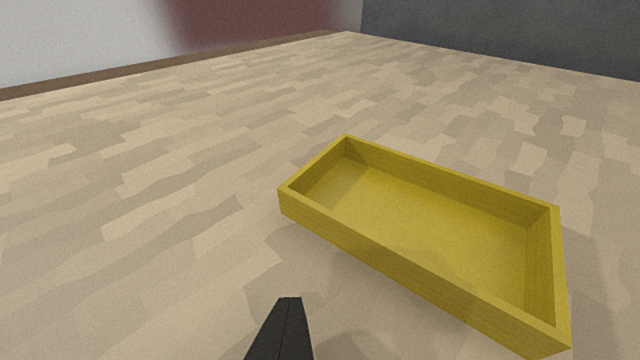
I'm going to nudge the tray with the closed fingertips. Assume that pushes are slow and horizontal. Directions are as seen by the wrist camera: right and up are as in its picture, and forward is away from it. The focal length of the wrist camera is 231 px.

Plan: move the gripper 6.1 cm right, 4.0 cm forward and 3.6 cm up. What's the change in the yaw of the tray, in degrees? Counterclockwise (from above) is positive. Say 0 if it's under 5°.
0
